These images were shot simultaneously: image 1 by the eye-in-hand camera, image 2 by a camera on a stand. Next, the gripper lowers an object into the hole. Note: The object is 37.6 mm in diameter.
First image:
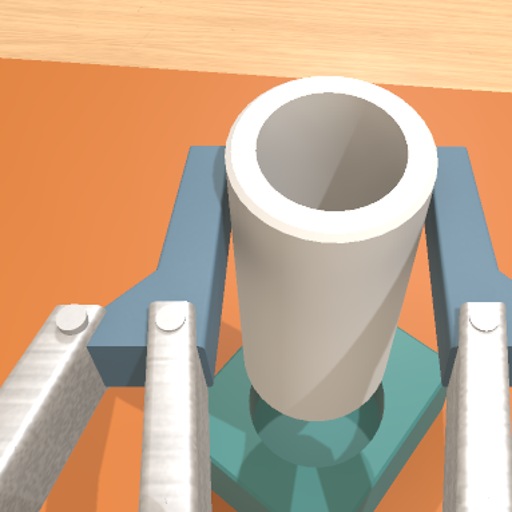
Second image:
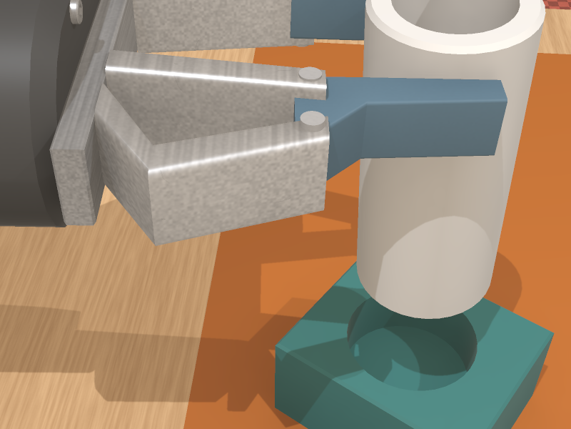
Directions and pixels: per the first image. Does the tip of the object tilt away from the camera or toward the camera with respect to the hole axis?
Away
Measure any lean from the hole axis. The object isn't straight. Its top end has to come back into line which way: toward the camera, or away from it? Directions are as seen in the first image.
away
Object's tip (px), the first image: x=315, y=349
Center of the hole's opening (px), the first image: x=317, y=397
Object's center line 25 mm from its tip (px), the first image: x=319, y=304
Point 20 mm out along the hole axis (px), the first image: x=317, y=367
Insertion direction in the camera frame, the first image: [-0.02, 0.67, 0.75]
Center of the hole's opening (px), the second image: x=411, y=337
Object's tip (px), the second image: x=423, y=266
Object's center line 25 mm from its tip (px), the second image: x=431, y=201
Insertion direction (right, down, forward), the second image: [-0.01, 0.73, 0.68]
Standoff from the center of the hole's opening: 30.5 mm
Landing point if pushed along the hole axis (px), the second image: x=411, y=336
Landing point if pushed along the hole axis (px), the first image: x=315, y=397
